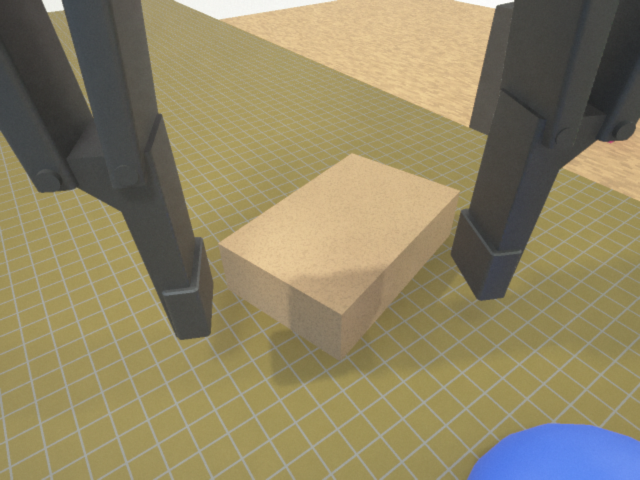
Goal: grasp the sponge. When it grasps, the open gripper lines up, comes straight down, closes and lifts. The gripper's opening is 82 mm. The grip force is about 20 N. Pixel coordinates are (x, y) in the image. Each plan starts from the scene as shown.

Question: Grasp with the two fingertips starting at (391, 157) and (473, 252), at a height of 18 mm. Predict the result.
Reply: It slips out as the fingers close.

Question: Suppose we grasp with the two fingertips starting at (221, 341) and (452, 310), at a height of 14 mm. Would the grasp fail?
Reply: Yes.

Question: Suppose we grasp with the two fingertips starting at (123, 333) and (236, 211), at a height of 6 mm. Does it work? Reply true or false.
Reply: false

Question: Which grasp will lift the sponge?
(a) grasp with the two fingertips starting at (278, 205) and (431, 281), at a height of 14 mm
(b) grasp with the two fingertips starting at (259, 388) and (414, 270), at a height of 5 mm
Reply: (a)

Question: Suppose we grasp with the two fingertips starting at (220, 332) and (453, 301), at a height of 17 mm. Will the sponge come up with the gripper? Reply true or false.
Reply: false

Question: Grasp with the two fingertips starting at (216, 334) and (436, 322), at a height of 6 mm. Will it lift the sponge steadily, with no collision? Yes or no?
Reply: No

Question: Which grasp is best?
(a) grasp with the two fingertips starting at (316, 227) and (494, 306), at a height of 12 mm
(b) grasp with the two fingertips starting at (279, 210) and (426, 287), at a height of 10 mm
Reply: (b)
